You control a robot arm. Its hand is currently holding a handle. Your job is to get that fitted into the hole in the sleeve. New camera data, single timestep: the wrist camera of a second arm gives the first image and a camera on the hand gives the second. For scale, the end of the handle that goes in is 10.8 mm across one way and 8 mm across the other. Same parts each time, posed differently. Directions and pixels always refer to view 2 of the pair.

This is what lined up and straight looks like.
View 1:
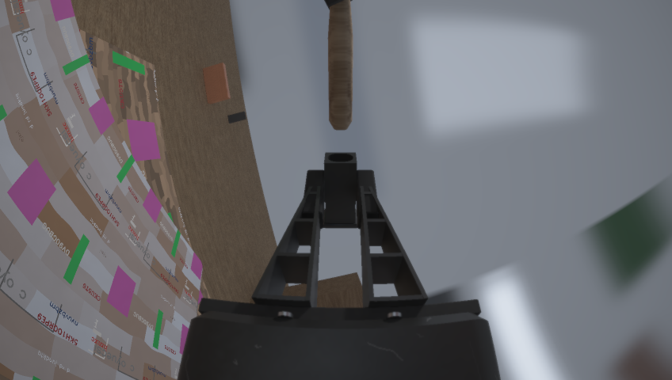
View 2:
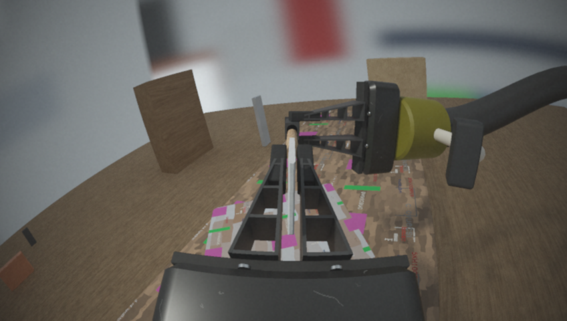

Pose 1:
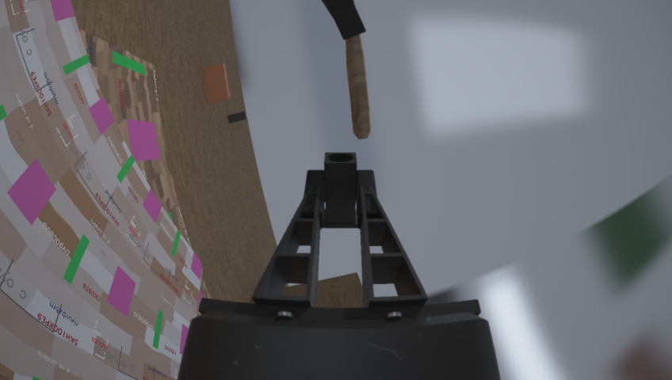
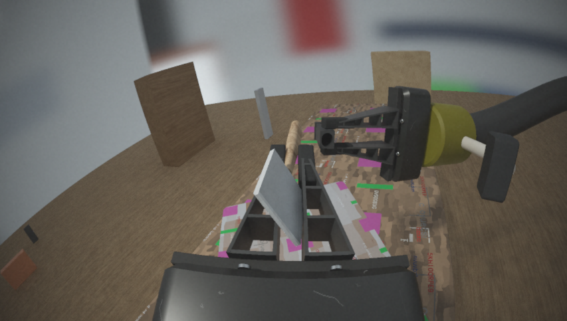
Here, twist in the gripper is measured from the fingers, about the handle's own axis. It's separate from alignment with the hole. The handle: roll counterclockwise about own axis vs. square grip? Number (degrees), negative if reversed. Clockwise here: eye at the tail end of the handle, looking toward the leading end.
31.7
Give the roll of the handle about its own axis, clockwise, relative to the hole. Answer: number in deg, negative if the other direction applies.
-31.5
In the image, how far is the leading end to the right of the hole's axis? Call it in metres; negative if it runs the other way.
-0.0267
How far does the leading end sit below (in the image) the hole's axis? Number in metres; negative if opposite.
-0.0128

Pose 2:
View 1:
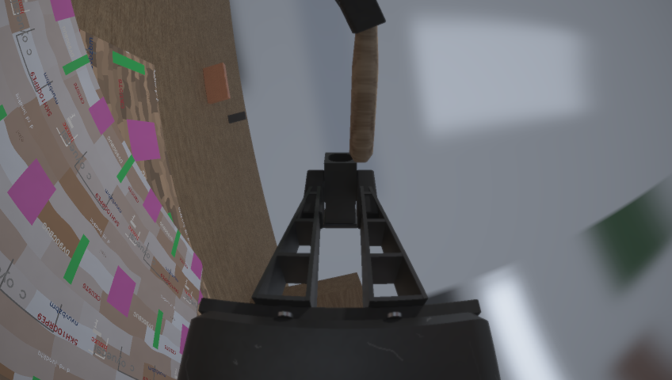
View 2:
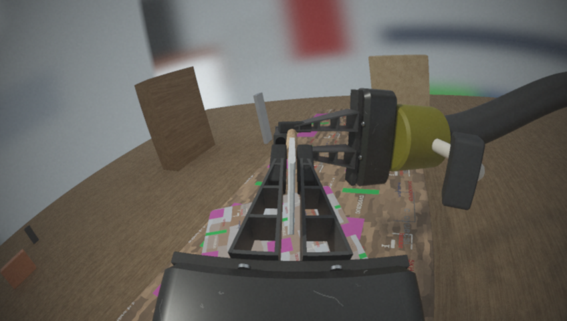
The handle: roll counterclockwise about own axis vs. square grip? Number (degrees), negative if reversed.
0.0
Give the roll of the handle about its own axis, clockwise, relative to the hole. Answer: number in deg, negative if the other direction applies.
0.0
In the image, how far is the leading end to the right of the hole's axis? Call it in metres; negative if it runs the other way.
0.0100
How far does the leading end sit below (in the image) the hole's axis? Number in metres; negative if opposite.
-0.0093

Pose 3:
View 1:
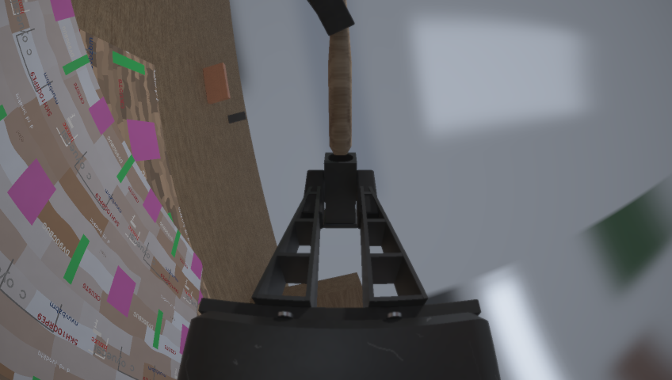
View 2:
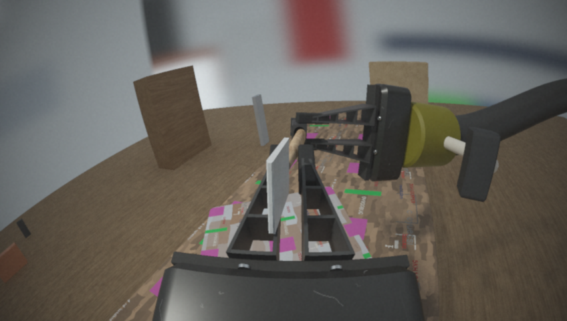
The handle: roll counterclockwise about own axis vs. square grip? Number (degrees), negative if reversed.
0.0
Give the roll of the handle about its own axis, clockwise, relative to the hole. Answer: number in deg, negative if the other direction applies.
-2.1
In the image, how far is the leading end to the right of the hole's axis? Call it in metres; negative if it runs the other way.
0.0018
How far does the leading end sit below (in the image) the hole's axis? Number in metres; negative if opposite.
0.0001
